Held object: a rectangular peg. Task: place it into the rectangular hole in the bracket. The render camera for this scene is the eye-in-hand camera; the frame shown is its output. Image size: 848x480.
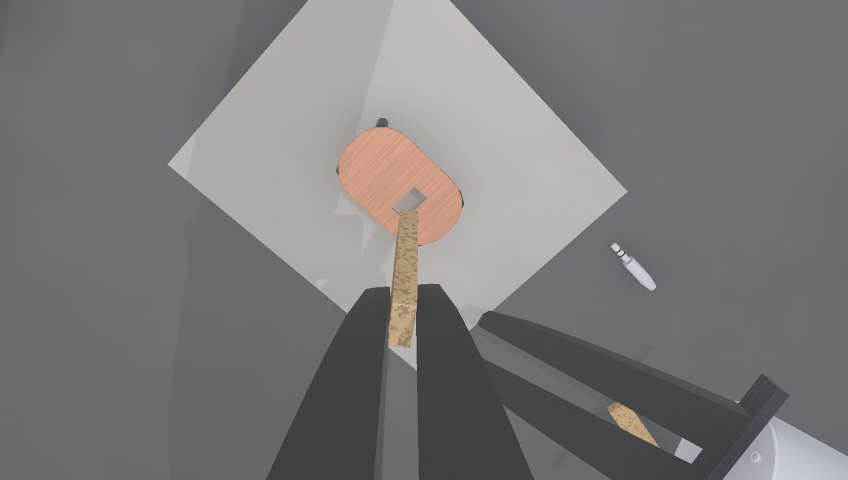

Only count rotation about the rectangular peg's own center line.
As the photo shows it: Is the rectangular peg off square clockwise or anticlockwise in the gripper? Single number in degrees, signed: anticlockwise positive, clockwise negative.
-12
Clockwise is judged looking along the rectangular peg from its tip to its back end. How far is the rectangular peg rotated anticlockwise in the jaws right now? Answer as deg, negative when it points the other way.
+12
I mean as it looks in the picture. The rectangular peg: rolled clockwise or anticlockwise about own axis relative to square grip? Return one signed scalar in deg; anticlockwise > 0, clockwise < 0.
-12
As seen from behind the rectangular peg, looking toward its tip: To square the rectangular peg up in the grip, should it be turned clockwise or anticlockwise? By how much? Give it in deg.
12° anticlockwise
